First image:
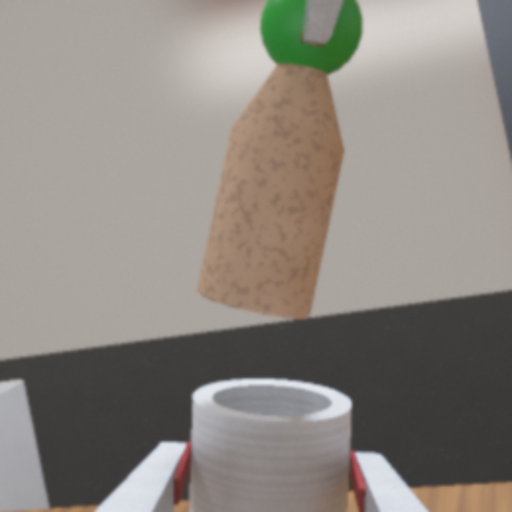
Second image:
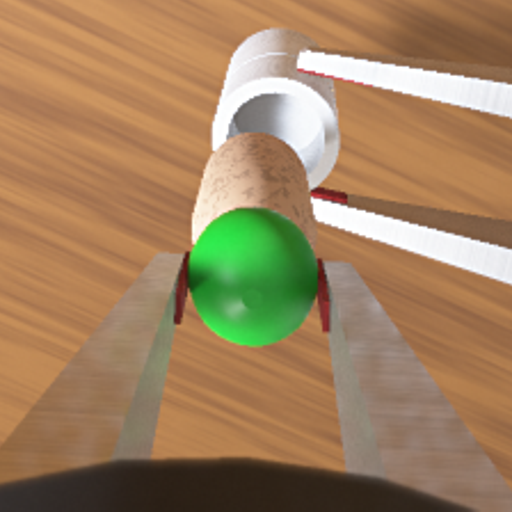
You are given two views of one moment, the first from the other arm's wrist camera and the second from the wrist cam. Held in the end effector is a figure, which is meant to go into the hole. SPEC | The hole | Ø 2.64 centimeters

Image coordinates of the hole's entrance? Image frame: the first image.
(271, 398)
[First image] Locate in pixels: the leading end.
(253, 303)
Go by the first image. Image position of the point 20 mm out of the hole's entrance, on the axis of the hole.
(274, 306)
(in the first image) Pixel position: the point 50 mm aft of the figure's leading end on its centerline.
(298, 85)
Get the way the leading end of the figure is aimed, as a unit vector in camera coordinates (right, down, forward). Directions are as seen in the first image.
[-0.21, 0.98, -0.02]
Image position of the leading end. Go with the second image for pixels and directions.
(255, 184)
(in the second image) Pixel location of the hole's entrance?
(275, 139)
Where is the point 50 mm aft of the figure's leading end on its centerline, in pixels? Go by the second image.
(253, 249)
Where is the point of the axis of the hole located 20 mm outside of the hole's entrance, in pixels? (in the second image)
(273, 169)
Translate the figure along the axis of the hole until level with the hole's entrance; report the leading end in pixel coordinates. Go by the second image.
(259, 153)
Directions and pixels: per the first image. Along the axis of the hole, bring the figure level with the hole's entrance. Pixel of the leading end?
(250, 393)
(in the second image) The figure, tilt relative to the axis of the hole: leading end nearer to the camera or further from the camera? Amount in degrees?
Further, 9.9 deg
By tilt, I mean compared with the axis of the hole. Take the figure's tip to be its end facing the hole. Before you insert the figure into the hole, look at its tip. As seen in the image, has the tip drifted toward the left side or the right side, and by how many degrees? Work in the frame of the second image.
The left side, 1.6 degrees
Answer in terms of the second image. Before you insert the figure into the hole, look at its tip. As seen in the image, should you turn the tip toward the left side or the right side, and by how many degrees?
The right side, 1.6 degrees
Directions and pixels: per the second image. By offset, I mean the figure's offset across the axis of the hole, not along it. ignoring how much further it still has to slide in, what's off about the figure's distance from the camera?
it's too far
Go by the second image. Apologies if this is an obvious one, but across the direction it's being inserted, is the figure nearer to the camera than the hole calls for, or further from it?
further
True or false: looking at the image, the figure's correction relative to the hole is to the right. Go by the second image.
True
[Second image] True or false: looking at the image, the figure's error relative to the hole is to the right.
False
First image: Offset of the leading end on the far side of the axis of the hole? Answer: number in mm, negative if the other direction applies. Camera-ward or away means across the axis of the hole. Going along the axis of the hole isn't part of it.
3.6
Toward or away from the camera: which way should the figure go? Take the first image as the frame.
Toward the camera
